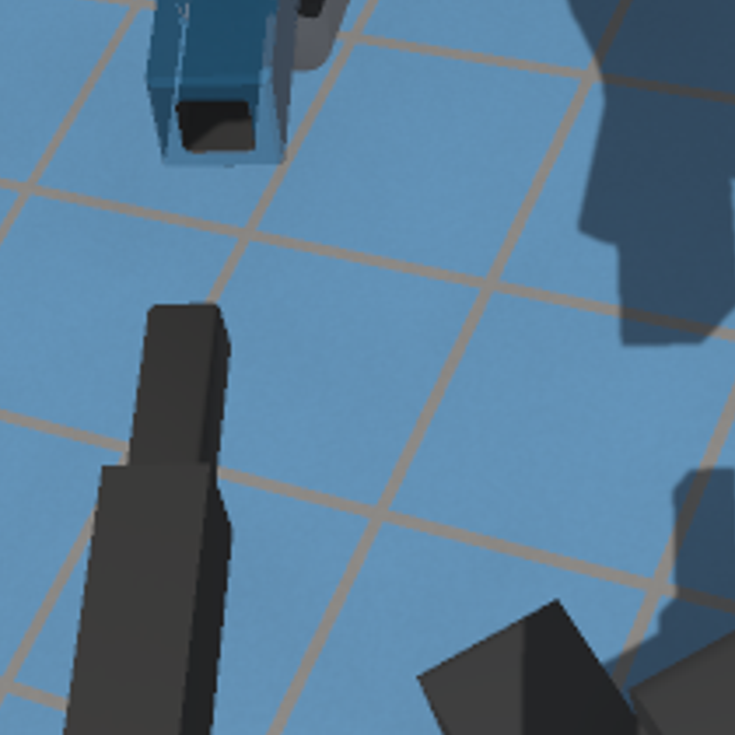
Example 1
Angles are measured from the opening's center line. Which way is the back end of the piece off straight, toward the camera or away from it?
Away from the camera, by 2°.
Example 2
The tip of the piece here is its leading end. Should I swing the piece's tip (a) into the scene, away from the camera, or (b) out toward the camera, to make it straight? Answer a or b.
a
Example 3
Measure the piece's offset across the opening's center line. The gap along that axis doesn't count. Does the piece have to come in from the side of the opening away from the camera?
No
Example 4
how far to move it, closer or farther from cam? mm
farther, 2.1 mm
